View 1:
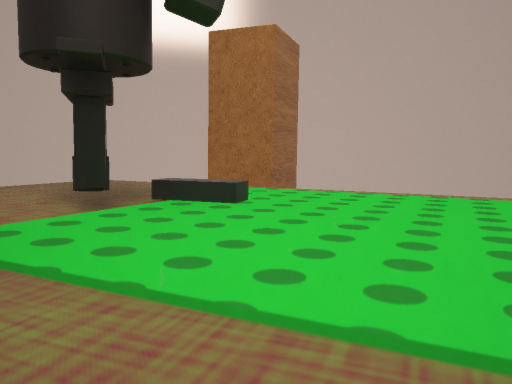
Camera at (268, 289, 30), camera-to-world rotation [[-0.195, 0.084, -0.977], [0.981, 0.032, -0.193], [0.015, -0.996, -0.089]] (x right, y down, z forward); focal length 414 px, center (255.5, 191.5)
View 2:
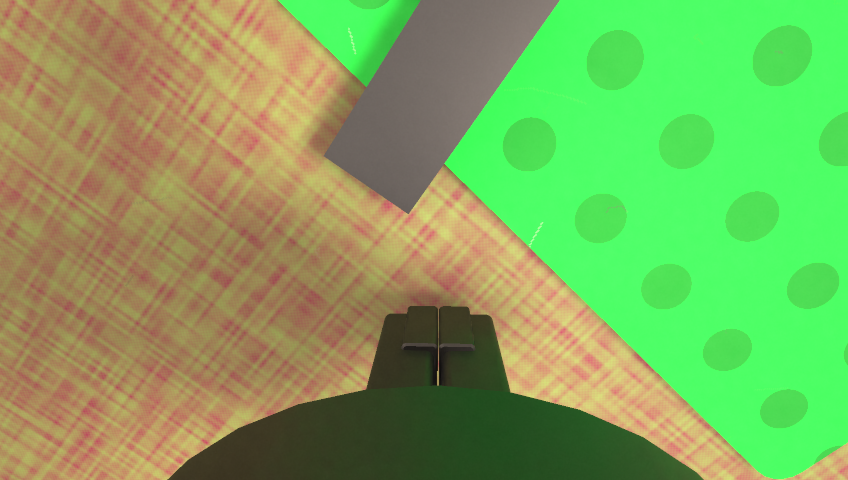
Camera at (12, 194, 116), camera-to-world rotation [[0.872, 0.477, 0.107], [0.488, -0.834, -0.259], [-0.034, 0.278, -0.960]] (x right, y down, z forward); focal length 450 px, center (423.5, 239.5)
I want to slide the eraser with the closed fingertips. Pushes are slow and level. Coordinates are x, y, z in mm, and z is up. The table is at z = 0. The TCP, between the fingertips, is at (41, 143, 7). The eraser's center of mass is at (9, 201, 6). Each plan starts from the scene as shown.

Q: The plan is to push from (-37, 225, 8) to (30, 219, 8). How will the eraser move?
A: It slides, and turns clockwise by about 60° (seen from above).

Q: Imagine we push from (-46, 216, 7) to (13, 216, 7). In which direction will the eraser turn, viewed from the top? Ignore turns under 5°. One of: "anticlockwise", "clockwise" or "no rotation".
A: clockwise

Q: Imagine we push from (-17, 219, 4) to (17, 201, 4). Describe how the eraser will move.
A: It slides, and turns clockwise by about 55° (seen from above).

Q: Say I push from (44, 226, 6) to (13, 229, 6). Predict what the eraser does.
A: It slides, and turns counterclockwise by about 35° (seen from above).

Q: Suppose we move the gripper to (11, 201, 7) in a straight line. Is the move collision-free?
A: No

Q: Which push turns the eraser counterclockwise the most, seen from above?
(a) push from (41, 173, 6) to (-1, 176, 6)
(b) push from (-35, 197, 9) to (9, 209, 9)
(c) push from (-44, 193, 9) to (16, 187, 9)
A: (c)

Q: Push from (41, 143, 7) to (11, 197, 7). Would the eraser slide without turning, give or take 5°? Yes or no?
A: No

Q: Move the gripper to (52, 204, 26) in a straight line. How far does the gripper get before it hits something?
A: All the way

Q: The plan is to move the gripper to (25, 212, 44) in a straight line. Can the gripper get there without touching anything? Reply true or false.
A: true

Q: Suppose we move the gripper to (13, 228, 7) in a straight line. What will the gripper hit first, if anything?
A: The eraser
